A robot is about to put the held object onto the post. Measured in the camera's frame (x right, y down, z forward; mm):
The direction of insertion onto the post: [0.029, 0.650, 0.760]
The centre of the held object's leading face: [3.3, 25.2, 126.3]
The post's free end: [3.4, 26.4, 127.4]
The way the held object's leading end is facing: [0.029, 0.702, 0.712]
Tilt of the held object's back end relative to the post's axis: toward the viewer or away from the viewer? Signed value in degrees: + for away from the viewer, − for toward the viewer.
4
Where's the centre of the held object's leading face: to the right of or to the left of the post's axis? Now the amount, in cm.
0.00 cm
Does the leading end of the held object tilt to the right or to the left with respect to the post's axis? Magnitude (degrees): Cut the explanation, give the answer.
0°
